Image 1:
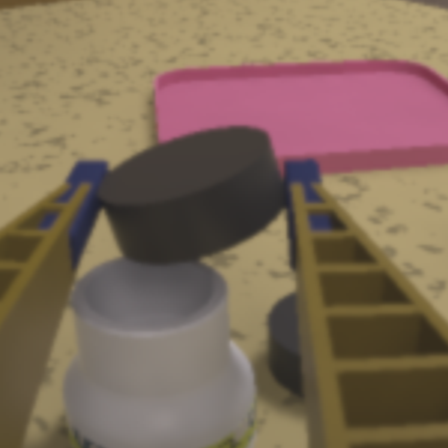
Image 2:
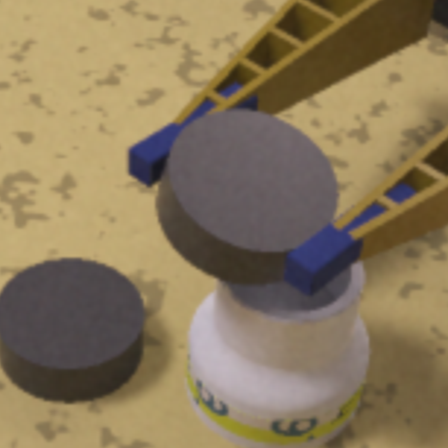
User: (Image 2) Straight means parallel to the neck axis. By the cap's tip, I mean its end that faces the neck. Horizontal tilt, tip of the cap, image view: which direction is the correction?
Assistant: Right
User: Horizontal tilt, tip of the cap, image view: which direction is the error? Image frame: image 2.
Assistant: Left
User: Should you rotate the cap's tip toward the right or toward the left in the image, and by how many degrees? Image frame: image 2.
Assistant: Toward the right, 11.6°
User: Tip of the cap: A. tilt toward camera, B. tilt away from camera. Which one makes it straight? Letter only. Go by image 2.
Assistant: A
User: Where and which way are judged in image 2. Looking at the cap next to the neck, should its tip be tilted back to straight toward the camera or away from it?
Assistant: Its tip should be tilted back toward the camera.
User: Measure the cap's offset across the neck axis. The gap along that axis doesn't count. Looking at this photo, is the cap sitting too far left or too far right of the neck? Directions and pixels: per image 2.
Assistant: It's sitting too far left.
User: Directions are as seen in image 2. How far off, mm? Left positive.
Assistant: 14.6 mm
